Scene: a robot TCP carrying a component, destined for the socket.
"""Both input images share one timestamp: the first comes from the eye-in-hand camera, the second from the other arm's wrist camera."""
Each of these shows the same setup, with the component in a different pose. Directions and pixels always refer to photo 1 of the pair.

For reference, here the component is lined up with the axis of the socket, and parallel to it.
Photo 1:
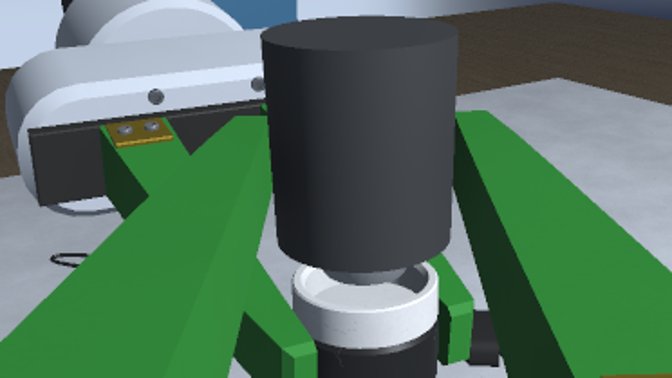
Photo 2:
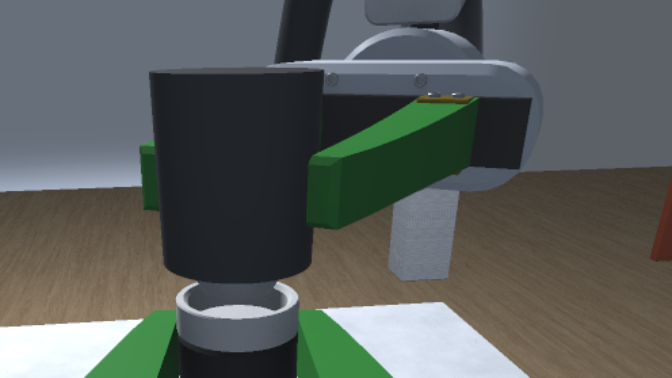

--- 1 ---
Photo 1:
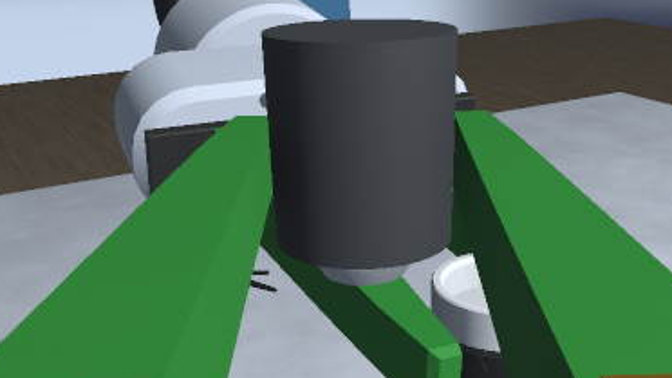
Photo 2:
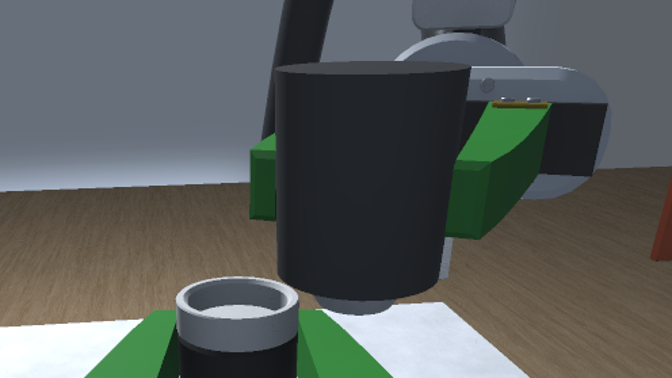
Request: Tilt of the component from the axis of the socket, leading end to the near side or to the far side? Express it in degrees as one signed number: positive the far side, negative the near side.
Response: -2
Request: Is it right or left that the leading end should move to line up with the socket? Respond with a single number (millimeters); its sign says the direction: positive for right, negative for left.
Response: 29.8
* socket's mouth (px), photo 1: [504, 280]
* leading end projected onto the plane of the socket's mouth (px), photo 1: [364, 282]

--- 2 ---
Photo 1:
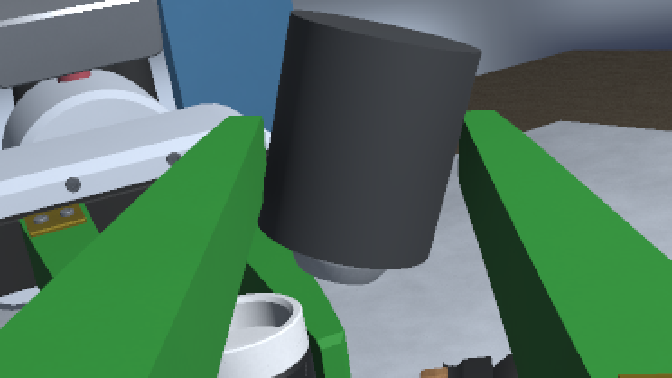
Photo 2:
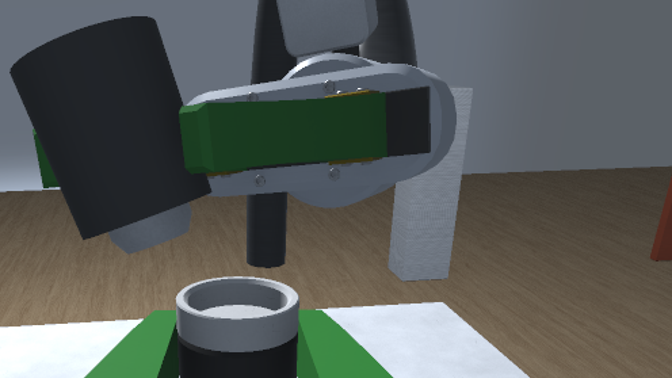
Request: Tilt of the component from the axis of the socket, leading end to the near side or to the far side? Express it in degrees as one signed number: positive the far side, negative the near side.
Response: 4
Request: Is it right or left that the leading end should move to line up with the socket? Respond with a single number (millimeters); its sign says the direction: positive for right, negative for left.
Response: -24.5
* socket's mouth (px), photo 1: [231, 321]
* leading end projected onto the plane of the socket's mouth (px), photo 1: [345, 311]

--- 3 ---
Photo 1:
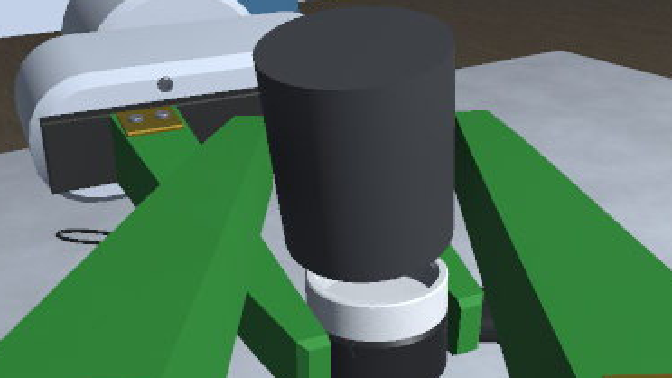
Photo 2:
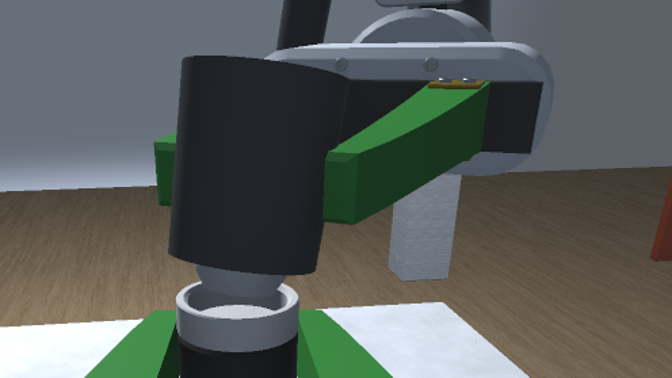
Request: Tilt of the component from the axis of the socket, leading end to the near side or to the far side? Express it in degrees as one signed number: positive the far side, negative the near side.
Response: 11
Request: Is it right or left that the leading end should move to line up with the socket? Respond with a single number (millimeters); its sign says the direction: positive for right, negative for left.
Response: 1.1
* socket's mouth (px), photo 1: [376, 270]
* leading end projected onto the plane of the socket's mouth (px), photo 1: [371, 266]

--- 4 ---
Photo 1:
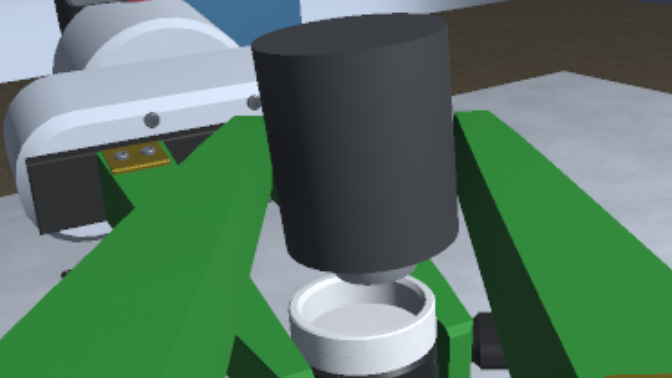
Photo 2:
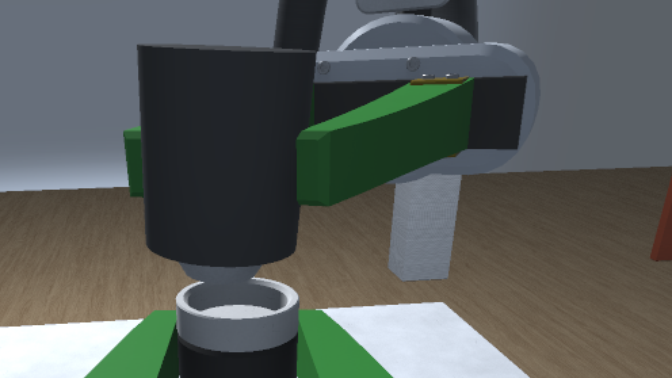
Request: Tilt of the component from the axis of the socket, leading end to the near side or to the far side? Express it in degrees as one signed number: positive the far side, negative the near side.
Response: 0
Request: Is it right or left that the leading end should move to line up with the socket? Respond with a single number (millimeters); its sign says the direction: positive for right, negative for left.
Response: -3.6
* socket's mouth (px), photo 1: [361, 300]
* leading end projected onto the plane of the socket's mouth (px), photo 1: [377, 294]

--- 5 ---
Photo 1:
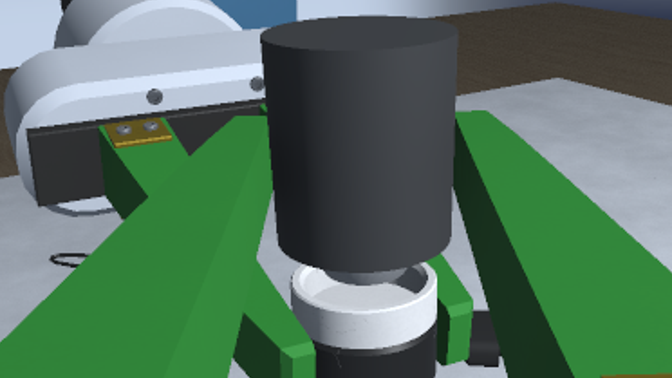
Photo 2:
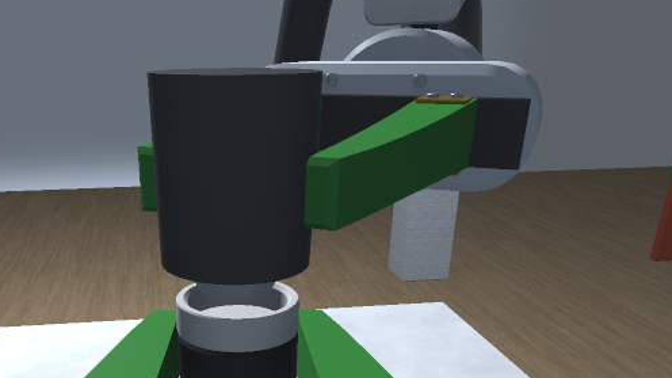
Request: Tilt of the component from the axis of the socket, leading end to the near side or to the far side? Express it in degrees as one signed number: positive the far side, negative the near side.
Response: 0
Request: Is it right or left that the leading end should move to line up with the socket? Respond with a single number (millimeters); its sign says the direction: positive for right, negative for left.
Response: -0.4
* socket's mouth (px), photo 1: [363, 276]
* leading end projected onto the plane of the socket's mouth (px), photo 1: [365, 275]
